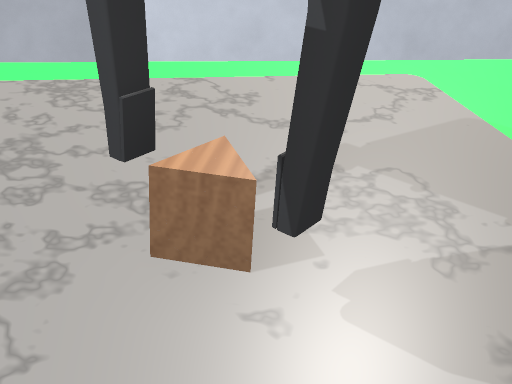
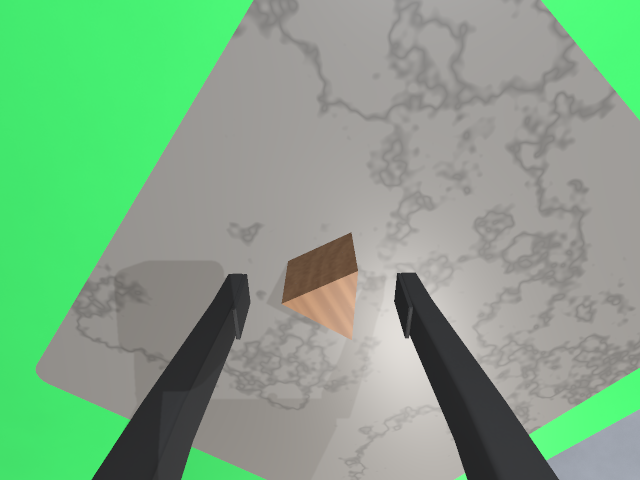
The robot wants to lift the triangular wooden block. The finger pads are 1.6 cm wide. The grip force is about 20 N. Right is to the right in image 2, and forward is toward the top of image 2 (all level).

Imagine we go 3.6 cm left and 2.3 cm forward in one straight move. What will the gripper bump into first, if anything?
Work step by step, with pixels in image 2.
Path of the gripper's tip: (322, 287) to (241, 244)
Height above the table: 3.1 cm to 3.1 cm
After 2.3 cm, a finger hits the triangular wooden block at (357, 270).
Answer: The triangular wooden block
